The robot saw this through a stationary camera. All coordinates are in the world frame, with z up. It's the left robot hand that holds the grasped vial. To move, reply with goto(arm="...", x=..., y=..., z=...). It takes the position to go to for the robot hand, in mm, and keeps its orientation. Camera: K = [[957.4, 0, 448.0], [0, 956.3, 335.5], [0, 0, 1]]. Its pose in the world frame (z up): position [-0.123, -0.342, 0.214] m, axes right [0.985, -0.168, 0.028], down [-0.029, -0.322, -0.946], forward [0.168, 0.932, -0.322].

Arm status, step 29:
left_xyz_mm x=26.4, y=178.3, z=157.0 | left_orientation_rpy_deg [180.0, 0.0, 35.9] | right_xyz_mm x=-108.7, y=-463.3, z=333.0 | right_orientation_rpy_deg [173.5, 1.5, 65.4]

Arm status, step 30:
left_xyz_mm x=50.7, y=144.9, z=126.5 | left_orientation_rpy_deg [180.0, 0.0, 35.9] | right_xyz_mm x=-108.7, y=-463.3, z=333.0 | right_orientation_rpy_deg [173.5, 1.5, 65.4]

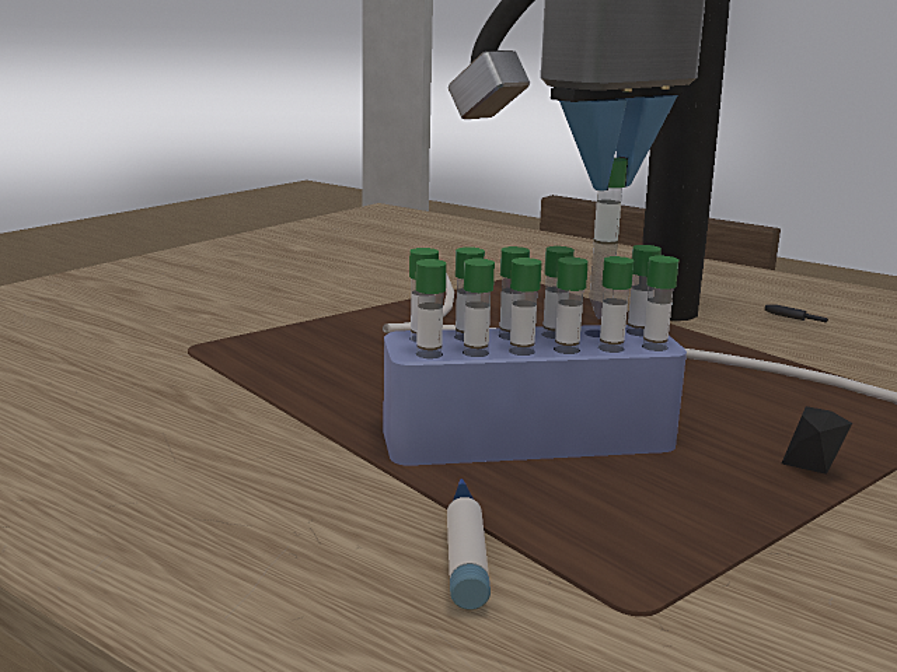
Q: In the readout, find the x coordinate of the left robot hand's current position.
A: 50.7
